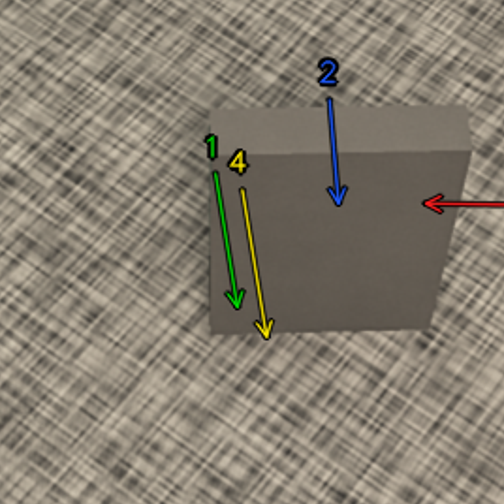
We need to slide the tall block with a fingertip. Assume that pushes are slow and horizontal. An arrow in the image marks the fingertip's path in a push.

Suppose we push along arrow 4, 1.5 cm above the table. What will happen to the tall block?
It slides, and turns counterclockwise by about 45° (seen from above).
